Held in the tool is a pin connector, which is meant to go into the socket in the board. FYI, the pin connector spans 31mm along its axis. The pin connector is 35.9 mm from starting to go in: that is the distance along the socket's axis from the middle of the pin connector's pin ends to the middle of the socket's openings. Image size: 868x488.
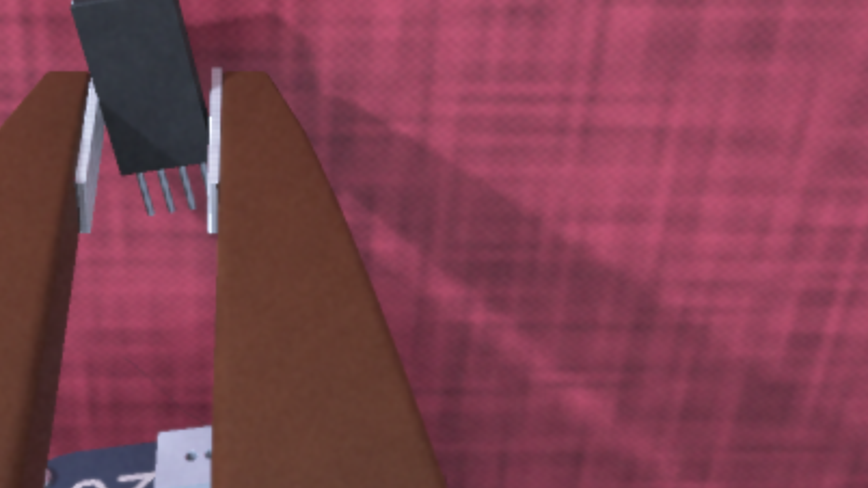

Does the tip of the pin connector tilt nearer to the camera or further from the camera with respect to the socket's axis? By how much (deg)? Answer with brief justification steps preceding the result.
Tip at (182, 208)
20 mm back along its center line: (143, 70)
If it were straight, that would be at (146, 70)
The difference has a component of 1.4 px further from the camera
At about 4.65 px/mm, that's 1.4 / 4.65 = 0.3 mm
Its rear end leans asin(0.3 / 20) = 1° that way, so its tip points nearer to the camera
Answer: Nearer, 1°
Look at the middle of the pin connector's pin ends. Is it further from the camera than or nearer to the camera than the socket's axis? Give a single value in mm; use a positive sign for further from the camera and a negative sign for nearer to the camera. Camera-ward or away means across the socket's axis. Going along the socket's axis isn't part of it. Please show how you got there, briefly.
Tip at (182, 208), socket at (220, 452)
Gap along the axis ≈ 35.9 mm
Pushed straight in, it lands at (237, 419)
Its miss has a component of 26.5 px further from the camera
Scale that way ≈ 5.77 px/mm
Offset = 26.5 / 5.77 = 4.6 mm
Answer: 4.6
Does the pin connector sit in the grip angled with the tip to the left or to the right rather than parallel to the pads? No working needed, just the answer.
Right
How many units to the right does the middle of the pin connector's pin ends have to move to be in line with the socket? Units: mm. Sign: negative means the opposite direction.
-3.2
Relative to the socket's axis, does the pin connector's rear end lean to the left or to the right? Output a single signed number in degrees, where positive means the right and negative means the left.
-1
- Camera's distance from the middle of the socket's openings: 19.0 cm
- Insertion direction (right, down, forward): [0.18, 0.85, 0.50]
